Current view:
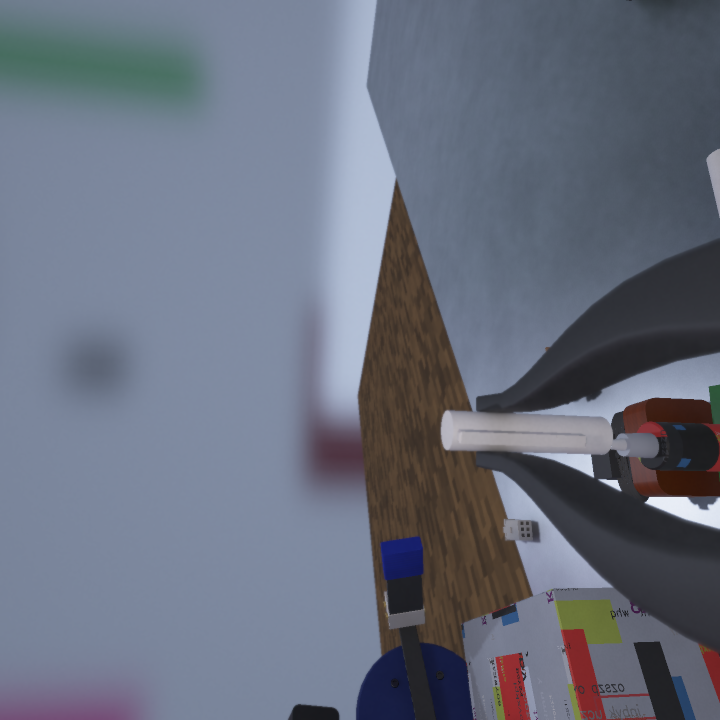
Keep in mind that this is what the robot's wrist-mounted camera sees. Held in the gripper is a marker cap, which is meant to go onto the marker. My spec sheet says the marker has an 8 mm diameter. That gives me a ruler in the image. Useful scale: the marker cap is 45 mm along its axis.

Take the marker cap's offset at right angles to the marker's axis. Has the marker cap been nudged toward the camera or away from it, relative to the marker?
Toward it
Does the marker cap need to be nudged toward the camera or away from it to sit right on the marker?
Away from it
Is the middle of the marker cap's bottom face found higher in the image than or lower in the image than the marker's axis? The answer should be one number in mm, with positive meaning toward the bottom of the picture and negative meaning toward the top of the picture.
-2.5
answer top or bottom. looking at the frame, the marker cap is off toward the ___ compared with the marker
top
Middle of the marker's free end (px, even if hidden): [604, 444]
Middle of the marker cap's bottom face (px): [601, 435]
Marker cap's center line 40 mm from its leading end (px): [466, 430]
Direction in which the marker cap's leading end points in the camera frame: [0.99, 0.05, 0.13]
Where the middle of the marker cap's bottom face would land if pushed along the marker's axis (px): [636, 436]
